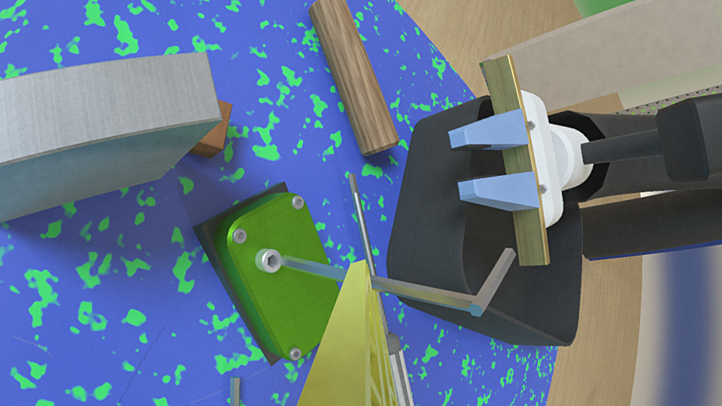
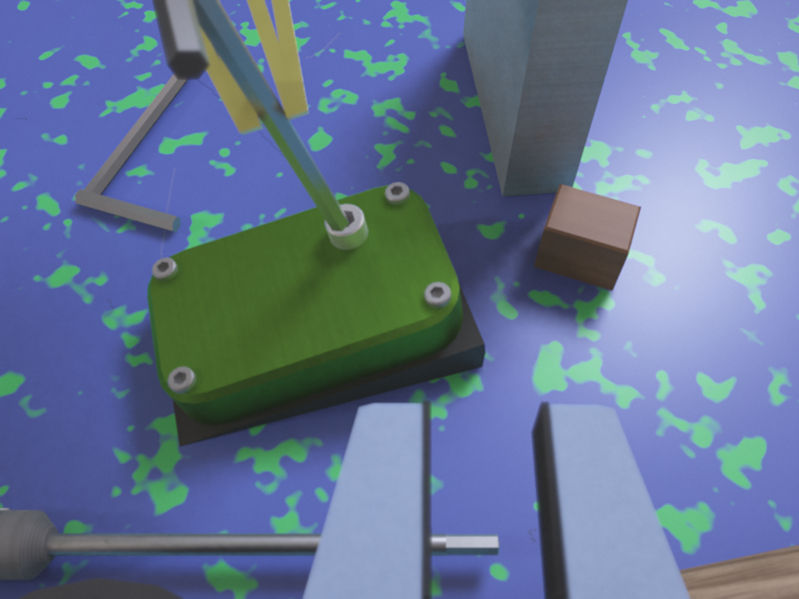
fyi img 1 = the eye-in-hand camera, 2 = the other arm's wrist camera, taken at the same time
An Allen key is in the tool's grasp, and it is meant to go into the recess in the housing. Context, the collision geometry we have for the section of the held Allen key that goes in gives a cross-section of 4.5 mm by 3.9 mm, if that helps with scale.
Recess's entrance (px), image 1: (272, 261)
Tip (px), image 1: (283, 260)
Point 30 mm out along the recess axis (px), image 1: (325, 270)
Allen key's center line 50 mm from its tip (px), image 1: (399, 288)
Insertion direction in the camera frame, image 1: [-0.72, 0.01, 0.70]
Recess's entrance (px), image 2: (343, 218)
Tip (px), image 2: (339, 223)
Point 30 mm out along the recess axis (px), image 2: (310, 118)
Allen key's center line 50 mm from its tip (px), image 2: (237, 58)
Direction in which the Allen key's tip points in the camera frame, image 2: [0.24, 0.41, 0.88]
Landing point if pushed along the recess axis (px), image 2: (342, 230)
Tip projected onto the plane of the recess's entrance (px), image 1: (279, 260)

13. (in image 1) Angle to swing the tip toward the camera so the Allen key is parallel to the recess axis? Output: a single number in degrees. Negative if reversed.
-7.9

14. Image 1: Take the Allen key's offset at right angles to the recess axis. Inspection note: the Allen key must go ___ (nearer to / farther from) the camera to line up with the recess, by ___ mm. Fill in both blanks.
Nearer to, 3 mm

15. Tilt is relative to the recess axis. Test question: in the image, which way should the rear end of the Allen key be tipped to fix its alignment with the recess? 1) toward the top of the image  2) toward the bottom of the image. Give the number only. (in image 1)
1

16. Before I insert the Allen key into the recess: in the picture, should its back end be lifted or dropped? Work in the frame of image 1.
Lifted
